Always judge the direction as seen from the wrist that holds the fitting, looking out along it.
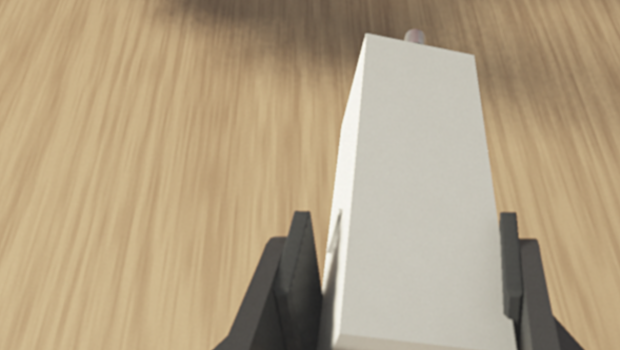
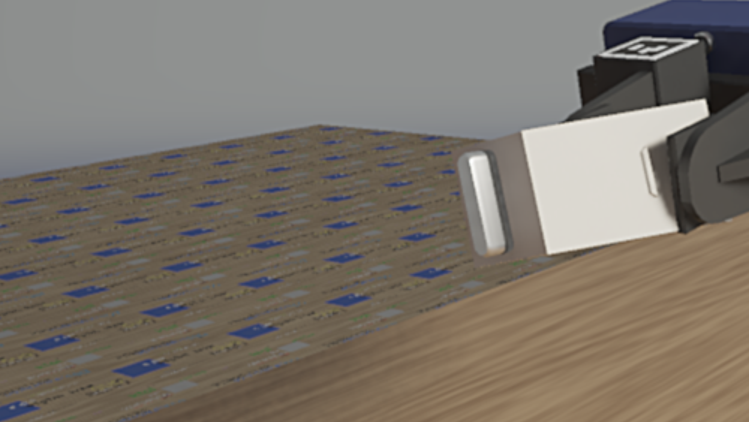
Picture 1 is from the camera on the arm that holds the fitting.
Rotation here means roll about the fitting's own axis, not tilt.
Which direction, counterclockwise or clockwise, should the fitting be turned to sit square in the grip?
Counterclockwise
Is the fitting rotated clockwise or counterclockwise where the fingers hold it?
Clockwise
